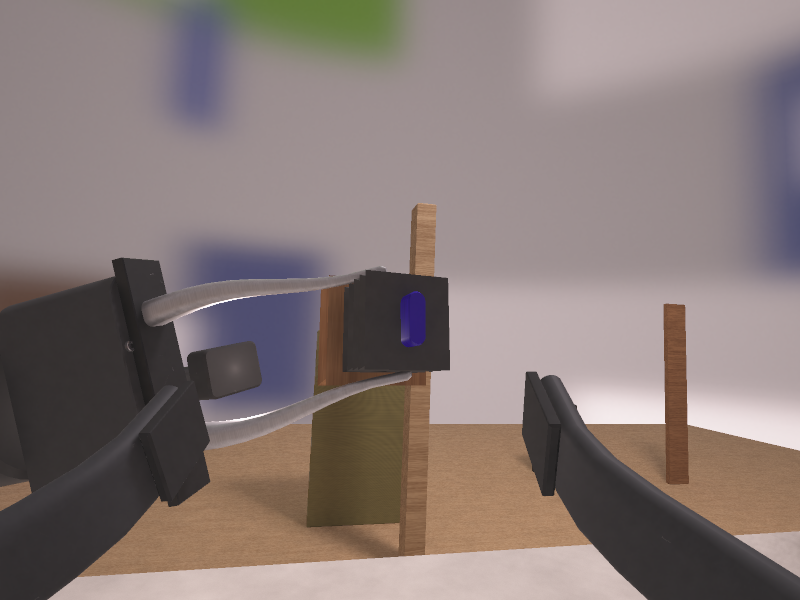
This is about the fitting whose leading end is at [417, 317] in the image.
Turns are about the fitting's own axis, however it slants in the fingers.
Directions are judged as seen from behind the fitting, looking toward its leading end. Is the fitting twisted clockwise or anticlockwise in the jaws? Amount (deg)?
16 degrees anticlockwise
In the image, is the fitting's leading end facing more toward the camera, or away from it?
Toward
